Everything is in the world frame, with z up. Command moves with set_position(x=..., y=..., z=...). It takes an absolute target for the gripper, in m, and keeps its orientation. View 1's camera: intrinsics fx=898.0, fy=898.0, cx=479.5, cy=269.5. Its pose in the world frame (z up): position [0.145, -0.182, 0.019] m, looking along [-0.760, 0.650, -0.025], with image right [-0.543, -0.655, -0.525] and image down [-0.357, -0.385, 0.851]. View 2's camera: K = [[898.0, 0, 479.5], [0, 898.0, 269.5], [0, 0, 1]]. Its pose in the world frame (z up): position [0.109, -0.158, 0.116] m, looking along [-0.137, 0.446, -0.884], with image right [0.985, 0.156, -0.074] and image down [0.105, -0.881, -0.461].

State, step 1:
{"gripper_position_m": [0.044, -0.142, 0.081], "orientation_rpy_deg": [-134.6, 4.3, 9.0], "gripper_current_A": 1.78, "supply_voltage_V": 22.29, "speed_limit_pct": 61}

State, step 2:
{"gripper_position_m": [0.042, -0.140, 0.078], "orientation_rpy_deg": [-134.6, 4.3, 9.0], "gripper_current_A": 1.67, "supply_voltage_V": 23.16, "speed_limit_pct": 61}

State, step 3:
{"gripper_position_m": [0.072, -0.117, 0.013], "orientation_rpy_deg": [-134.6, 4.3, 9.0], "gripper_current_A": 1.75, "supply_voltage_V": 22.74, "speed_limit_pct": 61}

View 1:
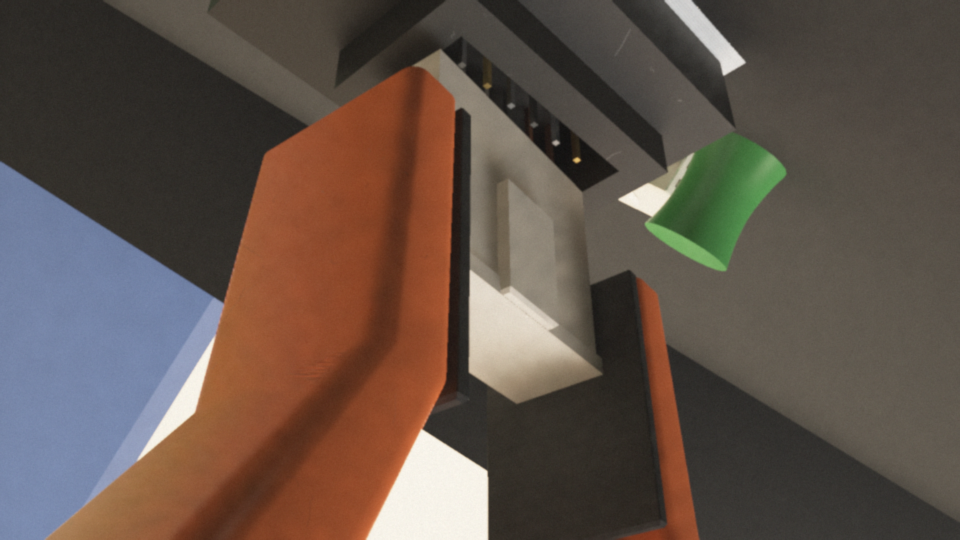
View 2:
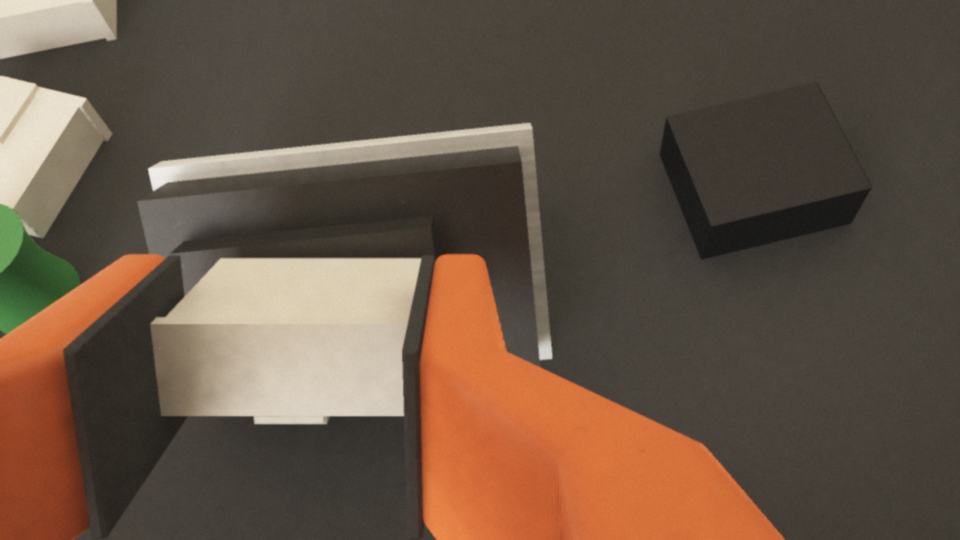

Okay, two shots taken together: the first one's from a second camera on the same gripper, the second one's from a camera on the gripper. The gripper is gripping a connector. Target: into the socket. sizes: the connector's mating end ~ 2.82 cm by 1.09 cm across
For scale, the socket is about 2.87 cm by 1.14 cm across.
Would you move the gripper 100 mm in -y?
set_position(x=0.072, y=-0.217, z=0.013)
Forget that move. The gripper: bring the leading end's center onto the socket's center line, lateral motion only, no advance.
set_position(x=0.070, y=-0.119, z=0.011)
